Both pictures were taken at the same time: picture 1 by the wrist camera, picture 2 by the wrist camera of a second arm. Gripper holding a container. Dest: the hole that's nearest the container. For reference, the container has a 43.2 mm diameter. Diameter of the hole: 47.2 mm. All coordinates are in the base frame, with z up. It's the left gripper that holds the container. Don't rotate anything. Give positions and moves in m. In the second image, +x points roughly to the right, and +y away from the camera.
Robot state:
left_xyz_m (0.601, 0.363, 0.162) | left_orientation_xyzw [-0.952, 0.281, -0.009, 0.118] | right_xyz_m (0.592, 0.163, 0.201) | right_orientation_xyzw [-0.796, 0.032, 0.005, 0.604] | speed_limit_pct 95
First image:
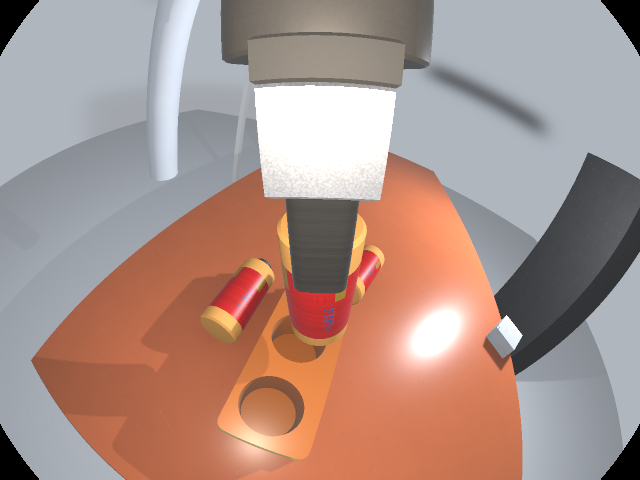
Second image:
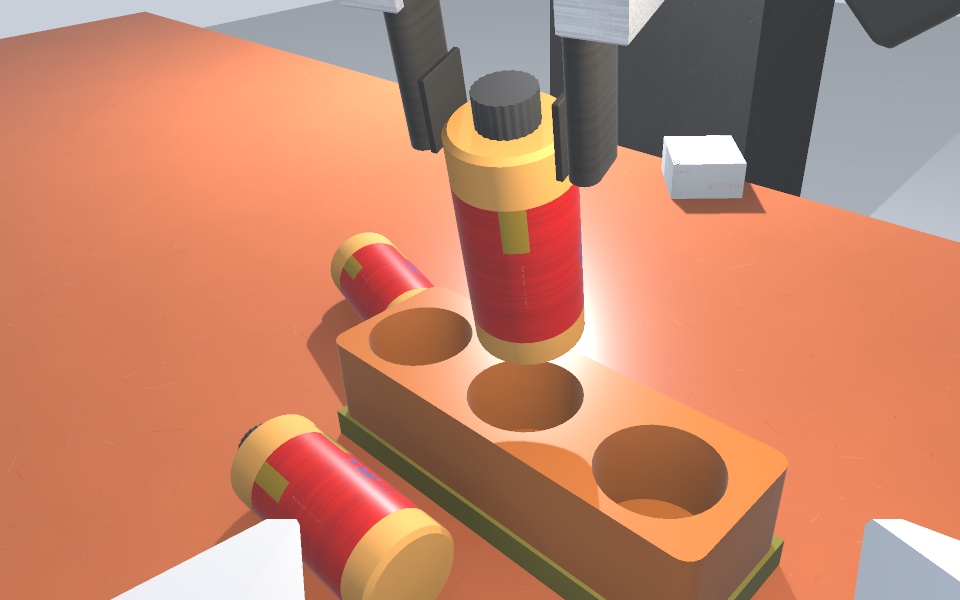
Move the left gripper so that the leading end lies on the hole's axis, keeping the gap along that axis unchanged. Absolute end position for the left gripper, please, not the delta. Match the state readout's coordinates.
(0.597, 0.353, 0.162)

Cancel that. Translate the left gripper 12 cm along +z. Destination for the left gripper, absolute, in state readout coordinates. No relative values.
(0.601, 0.363, 0.282)
